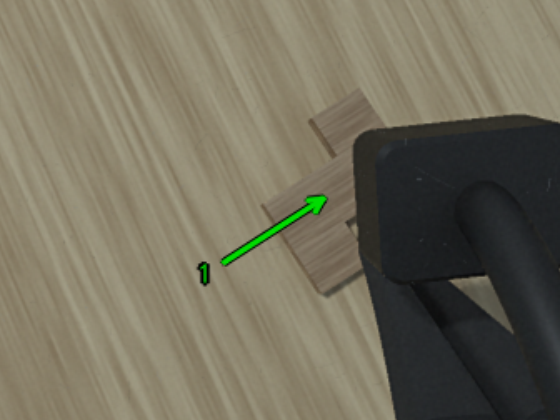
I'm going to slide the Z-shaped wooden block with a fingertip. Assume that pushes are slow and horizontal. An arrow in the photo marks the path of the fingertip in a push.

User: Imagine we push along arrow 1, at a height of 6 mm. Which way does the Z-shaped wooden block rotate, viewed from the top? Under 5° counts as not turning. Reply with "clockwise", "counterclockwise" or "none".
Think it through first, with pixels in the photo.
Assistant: The push goes from (224, 262) to (323, 198).
In the photo, it goes mostly right.
The center of mass is at (338, 190).
The push's line passes through the center of mass.
Pushing right, through the center of mass, slides it with almost no turn.
Answer: none
